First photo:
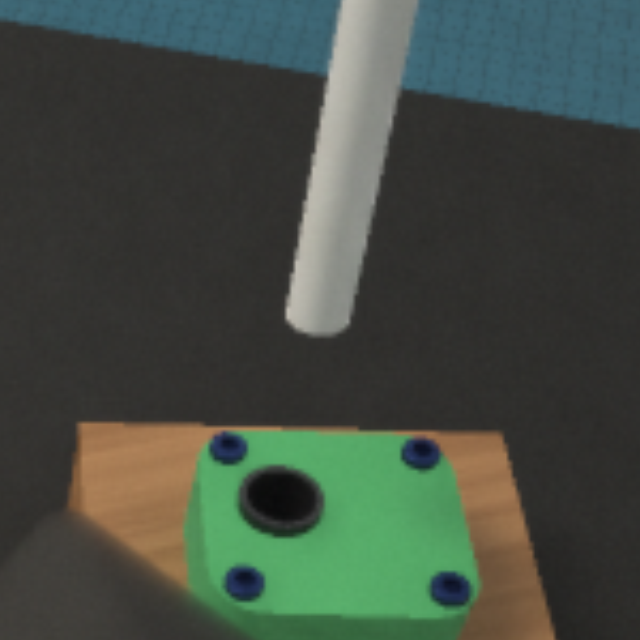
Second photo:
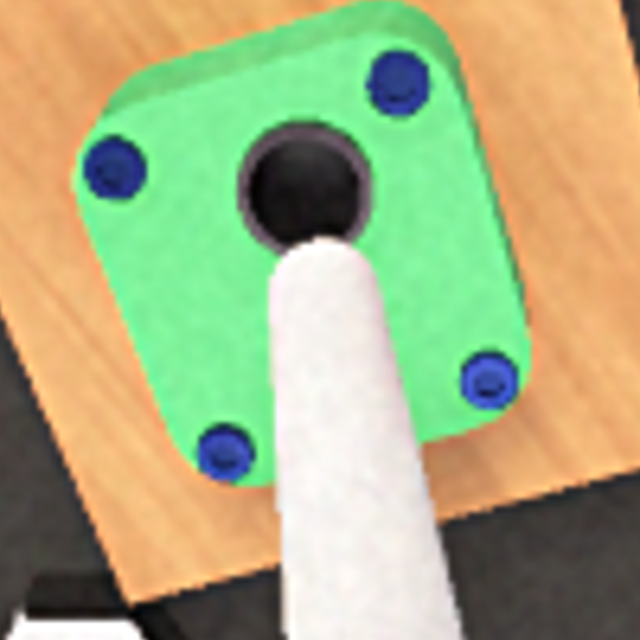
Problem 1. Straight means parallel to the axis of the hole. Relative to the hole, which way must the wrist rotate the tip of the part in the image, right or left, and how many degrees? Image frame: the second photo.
Right, 5 degrees

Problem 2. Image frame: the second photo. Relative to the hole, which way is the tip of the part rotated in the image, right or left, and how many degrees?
Left, 5 degrees

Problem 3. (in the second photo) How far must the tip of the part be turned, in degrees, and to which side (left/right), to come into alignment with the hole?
5 degrees, right

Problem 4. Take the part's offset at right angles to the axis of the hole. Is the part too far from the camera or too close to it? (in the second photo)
Too close to the camera, by 3 mm.

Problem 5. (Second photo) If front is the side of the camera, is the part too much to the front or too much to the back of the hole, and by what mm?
Too much to the front, 3 mm.

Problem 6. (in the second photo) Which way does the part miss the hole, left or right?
right

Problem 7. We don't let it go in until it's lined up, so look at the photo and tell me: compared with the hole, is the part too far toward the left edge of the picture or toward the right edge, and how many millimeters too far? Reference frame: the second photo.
Toward the right edge, 4 mm

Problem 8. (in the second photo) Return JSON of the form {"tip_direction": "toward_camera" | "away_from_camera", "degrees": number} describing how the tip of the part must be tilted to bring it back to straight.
{"tip_direction": "toward_camera", "degrees": 5}

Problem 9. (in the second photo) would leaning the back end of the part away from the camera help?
yes

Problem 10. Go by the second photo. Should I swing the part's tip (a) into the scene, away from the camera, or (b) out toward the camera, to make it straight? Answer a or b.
b
